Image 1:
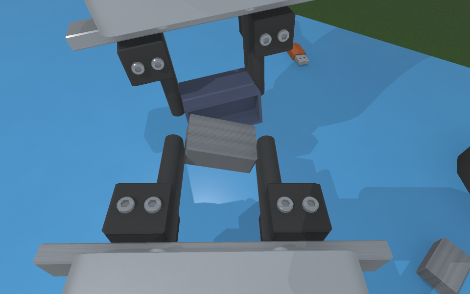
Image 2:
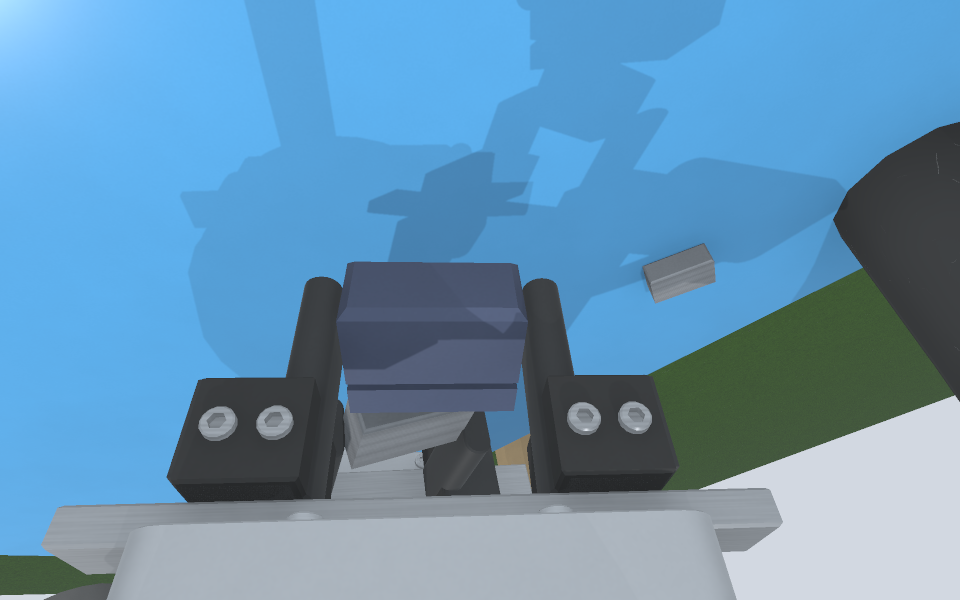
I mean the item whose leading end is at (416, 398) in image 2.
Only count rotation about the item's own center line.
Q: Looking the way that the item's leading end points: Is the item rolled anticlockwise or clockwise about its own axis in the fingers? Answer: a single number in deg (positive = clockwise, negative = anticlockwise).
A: 13.6
